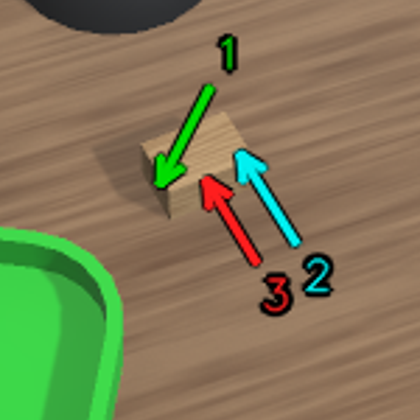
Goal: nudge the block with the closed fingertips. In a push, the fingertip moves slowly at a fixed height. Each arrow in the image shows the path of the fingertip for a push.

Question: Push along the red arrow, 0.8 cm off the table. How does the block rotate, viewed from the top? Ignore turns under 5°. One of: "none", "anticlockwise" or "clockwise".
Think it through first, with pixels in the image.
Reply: The push goes from [255, 261] to [206, 181].
In the image, it goes mostly up.
The center of mass is at [197, 165].
The push's line passes through the center of mass.
Pushing up, through the center of mass, slides it with almost no turn.
Answer: none
